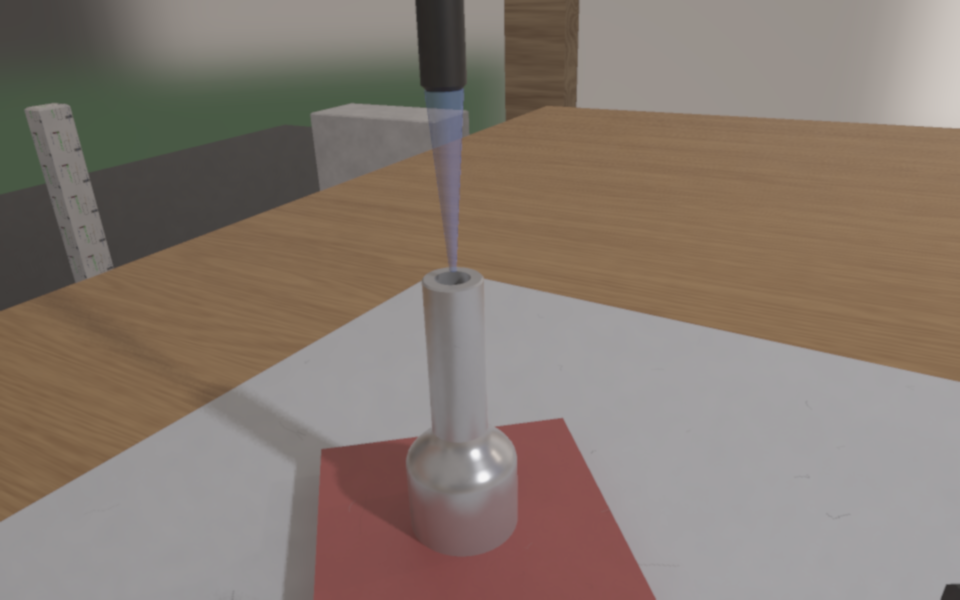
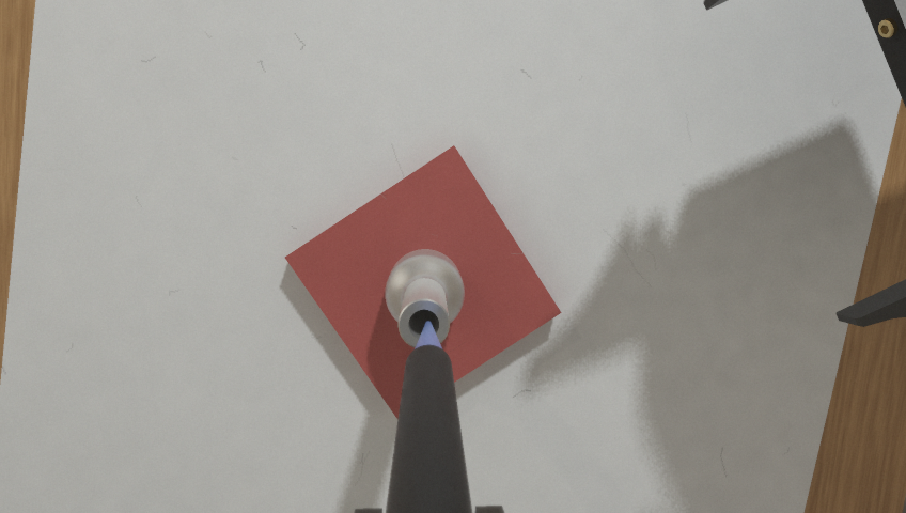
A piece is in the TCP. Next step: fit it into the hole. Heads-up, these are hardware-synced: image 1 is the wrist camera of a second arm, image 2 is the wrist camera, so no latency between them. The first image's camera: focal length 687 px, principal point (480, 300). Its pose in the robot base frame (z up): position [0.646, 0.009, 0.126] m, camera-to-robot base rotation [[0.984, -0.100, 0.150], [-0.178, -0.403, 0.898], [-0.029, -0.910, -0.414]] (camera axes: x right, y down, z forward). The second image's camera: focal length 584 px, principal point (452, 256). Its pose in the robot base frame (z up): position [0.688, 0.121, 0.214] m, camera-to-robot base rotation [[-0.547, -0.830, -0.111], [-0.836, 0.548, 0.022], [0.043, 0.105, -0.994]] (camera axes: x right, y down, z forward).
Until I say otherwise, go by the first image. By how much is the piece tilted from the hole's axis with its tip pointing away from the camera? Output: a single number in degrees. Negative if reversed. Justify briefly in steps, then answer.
Tip at (452, 270)
30 mm back along its center line: (445, 120)
If it were straight, that would be at (445, 120)
The difference has a component of 0.0 px further from the camera
At about 0.94 px/mm, that's 0.0 / 0.94 = 0.0 mm
Its rear end leans asin(0.0 / 30) = 0° that way
So: 0
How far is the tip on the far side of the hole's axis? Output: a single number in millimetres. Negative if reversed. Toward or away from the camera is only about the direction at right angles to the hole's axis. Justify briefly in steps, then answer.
The first image: tip at (452, 270), hole at (452, 278)
The second image: tip at (428, 323), hole at (423, 324)
Let g be the gap along the axis, d the offset away from the first image's camera, and s the offset to the right in the first image
s ≈ 0.1 mm
In the first image it looks 1.5 mm out along the axis: 0.92 g + 0.38 d = 1.5
In the second image it looks 1.1 mm across the axis (right is positive): -0.88 d - 0.47 s = 1.1
Solving: g = 2.2 mm, d = -1.3 mm
So: -1.3
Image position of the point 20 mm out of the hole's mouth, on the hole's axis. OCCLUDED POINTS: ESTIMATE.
(447, 182)
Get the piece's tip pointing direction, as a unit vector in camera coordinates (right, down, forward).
[0.03, 0.91, 0.41]
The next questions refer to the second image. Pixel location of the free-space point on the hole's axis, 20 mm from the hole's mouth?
(423, 345)
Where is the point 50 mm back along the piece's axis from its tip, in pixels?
(428, 392)
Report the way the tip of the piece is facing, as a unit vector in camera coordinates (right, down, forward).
[-0.04, -0.10, 0.99]
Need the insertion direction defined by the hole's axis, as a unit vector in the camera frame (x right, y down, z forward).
[-0.04, -0.10, 0.99]
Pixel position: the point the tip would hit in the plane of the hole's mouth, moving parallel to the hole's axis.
(428, 321)
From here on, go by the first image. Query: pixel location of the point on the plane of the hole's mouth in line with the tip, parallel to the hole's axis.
(453, 280)
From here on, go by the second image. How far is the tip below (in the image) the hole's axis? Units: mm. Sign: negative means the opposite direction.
-0.7
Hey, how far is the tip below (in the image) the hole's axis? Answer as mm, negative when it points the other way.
-0.7
